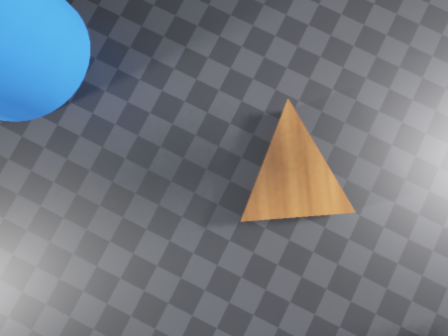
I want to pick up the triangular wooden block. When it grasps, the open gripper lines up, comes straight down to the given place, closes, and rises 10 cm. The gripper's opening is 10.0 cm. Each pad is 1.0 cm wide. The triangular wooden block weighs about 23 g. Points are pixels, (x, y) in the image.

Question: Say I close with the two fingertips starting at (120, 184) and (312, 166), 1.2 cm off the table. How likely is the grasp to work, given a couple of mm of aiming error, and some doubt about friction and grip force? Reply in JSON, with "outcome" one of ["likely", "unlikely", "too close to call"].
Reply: {"outcome": "unlikely"}
